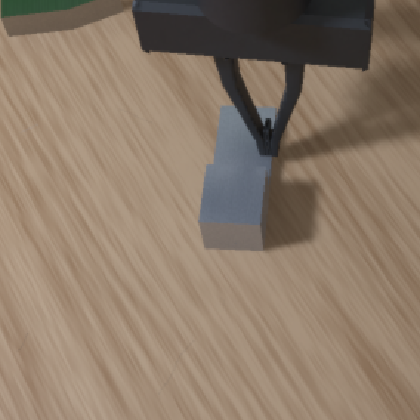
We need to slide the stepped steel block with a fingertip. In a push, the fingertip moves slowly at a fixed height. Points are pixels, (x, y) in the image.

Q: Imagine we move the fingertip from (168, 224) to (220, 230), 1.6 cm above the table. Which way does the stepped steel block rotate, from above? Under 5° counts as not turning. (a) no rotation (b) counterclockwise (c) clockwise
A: b
